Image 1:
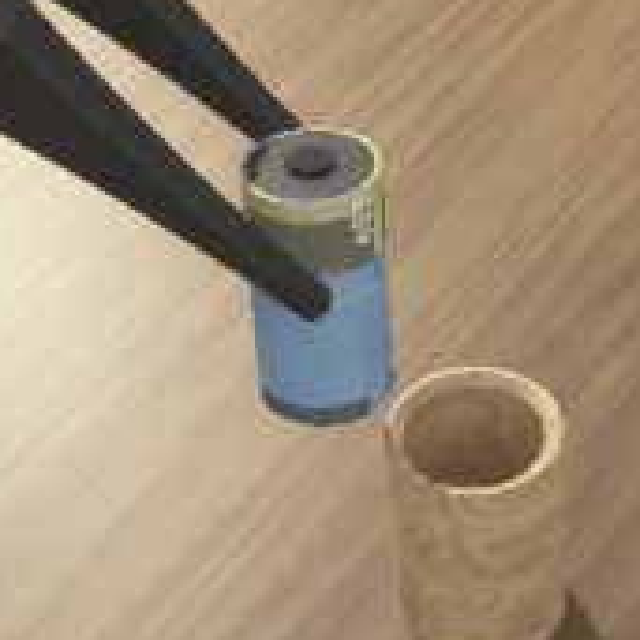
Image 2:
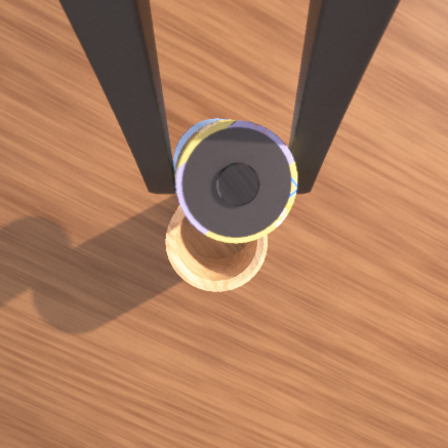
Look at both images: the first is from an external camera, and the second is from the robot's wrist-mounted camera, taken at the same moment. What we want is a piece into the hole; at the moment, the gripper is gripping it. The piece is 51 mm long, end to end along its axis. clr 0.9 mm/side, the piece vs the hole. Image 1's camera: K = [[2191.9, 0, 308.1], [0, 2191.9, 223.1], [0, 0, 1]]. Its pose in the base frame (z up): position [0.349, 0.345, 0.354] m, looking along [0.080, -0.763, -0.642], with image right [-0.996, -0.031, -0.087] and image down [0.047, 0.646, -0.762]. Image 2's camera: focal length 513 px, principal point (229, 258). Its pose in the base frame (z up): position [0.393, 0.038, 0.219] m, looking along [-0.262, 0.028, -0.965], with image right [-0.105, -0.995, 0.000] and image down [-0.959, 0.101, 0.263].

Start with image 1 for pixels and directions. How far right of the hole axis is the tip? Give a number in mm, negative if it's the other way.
-27
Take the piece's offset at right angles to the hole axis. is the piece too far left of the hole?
yes
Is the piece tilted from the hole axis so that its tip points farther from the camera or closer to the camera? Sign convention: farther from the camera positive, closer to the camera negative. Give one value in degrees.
-6
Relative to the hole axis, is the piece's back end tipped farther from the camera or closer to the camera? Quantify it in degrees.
6 deg farther
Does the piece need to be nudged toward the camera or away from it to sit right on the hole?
Toward it
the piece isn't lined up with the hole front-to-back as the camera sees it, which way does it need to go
forward, toward the camera
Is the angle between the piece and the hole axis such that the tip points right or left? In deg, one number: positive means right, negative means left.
-1
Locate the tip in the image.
(326, 384)
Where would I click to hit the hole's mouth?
(473, 428)
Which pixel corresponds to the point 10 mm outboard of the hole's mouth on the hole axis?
(471, 391)
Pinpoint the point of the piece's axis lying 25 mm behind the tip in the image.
(318, 278)
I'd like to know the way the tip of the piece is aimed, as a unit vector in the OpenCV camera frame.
[0.06, 0.83, 0.55]
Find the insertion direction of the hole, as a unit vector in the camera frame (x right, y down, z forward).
[0.09, 0.76, 0.64]
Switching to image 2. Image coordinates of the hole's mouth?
(216, 243)
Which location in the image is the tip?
(216, 162)
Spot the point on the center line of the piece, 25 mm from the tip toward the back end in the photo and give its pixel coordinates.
(225, 171)
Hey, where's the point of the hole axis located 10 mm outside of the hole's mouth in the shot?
(215, 250)
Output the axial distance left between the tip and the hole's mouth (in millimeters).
10
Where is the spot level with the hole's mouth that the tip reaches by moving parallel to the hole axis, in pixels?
(217, 160)
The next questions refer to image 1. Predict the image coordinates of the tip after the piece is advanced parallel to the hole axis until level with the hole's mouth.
(331, 422)
